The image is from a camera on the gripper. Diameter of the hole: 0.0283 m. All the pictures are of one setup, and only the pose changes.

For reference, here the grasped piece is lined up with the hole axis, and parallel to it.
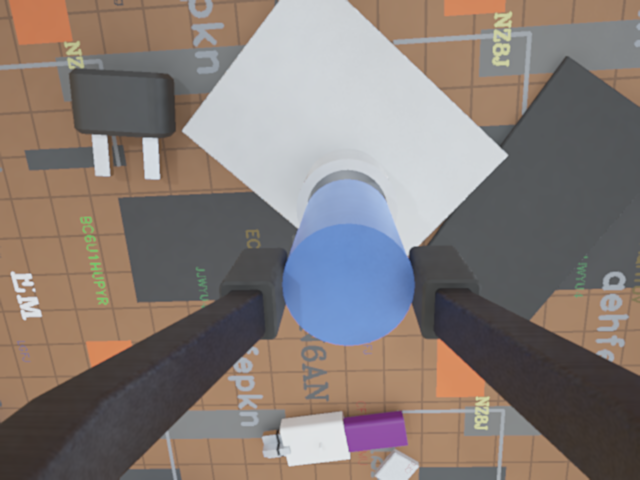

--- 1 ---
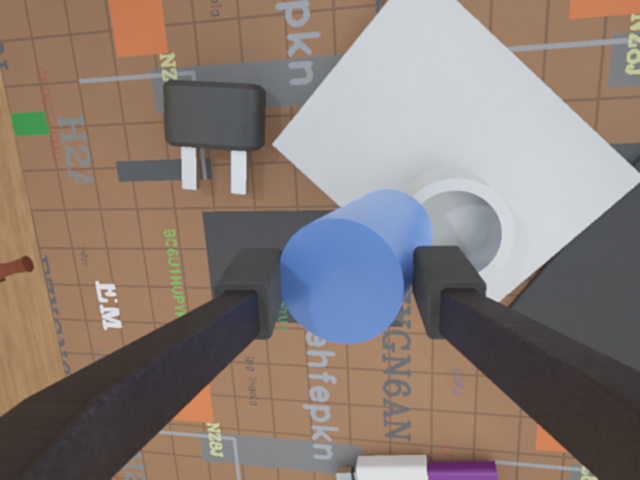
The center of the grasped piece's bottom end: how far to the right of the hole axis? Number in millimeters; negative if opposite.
-20.3
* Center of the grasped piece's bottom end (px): (387, 233)
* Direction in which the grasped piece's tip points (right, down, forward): [0.33, -0.22, 0.92]

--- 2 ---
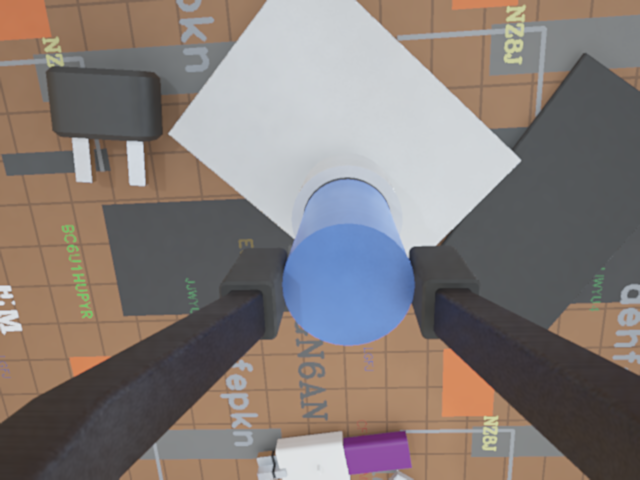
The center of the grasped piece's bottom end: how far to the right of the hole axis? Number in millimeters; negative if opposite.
+0.1
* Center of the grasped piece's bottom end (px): (347, 223)
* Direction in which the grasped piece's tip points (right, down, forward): [0.05, -0.29, 0.95]

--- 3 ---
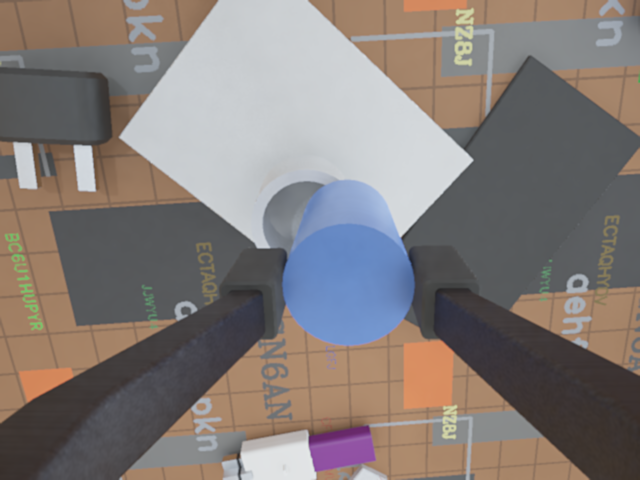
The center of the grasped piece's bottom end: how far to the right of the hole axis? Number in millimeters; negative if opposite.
+12.6
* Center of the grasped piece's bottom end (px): (347, 223)
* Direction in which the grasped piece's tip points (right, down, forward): [0.05, -0.30, 0.95]

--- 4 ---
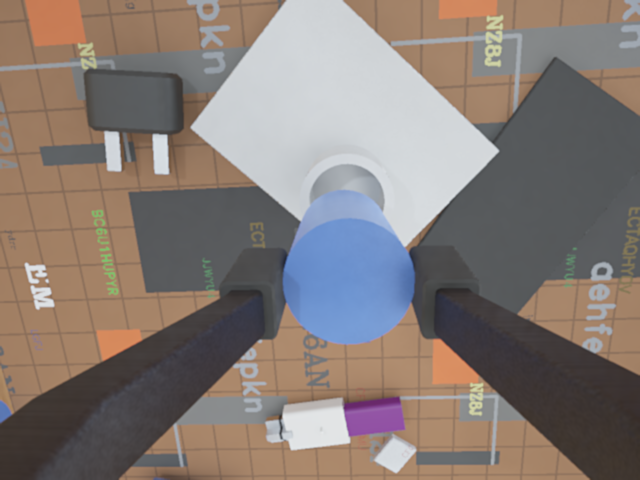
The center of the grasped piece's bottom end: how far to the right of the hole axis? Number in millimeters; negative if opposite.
-1.0
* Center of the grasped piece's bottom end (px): (343, 233)
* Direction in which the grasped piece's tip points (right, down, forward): [0.03, -0.22, 0.98]

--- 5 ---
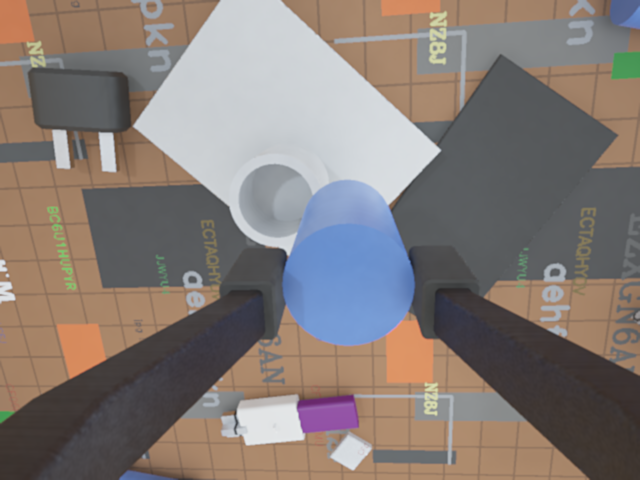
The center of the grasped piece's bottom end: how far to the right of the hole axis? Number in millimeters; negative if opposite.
+27.3
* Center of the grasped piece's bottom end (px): (347, 223)
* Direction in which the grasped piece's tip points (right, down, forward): [0.05, -0.30, 0.95]

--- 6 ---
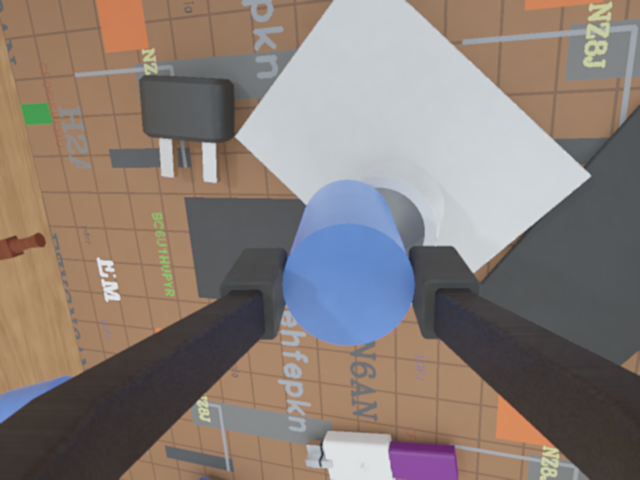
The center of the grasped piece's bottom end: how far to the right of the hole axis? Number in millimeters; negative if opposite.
-9.7
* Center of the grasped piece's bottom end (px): (347, 223)
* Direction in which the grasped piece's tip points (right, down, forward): [0.05, -0.30, 0.95]

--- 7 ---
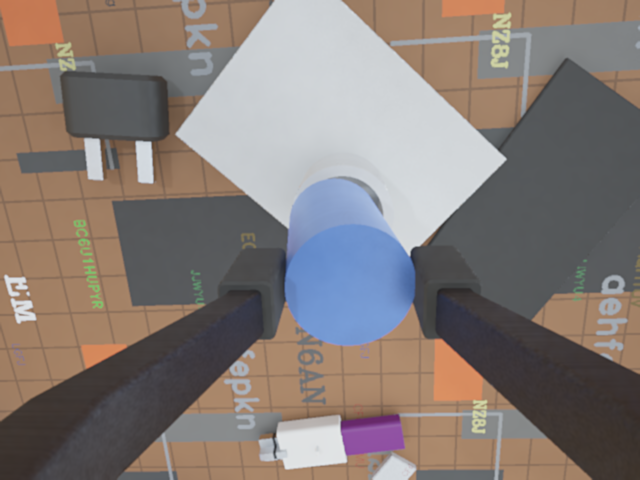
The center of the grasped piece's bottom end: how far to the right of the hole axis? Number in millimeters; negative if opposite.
-2.7
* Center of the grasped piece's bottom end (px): (333, 222)
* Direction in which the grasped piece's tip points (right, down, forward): [-0.04, -0.30, 0.95]
